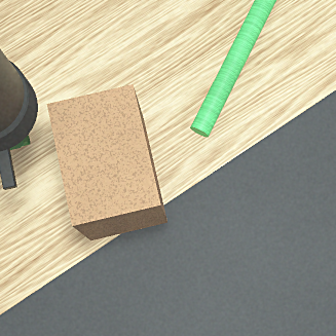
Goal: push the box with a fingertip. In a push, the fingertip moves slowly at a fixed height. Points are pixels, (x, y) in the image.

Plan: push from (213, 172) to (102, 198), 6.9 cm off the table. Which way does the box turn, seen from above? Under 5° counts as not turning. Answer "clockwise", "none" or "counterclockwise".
clockwise
